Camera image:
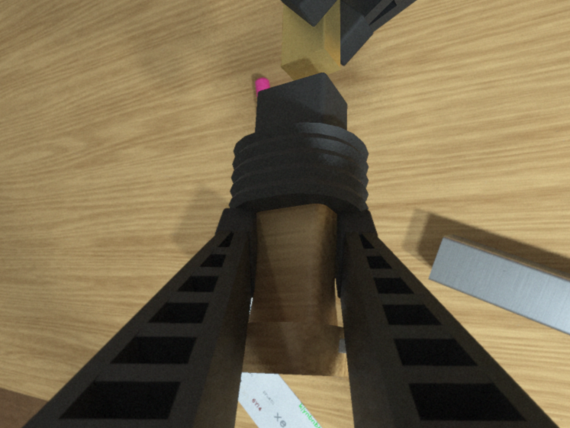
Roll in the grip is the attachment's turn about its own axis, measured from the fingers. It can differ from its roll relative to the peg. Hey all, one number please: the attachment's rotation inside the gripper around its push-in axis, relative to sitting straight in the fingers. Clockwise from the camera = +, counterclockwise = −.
-28°
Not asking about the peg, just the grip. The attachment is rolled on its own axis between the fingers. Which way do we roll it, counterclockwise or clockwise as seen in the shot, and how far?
Clockwise, 28°
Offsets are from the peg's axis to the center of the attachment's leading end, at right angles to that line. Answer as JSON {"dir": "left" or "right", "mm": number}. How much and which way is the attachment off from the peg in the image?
{"dir": "left", "mm": 2.2}
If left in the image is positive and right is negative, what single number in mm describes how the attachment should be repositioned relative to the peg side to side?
-2.2 mm
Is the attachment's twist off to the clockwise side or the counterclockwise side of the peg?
clockwise
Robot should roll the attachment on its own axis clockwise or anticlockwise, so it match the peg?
anticlockwise
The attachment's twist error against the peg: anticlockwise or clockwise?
The twist error is clockwise.
